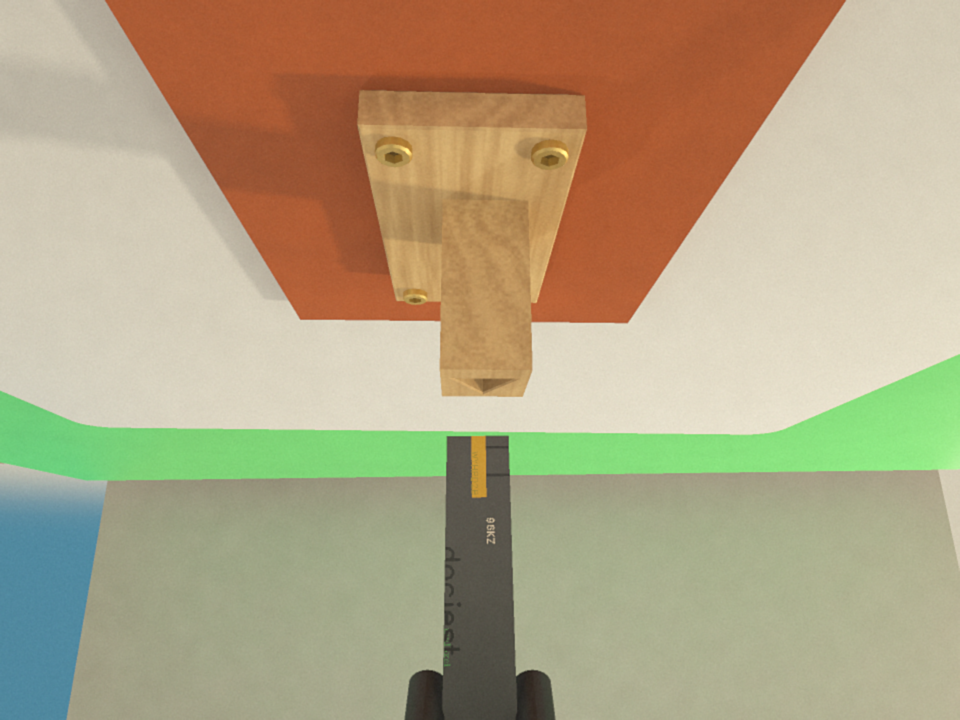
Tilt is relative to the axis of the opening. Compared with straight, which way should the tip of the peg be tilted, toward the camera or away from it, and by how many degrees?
Toward the camera, 9°
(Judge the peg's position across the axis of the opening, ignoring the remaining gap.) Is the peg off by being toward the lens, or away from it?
Away from the lens, 4.5 mm.
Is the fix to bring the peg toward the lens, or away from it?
Toward the lens, 4.5 mm.
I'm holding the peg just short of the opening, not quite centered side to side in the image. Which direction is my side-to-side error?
Leftward.
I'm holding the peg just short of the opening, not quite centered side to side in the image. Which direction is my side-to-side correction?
Rightward.
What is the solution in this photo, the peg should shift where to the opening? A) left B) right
B
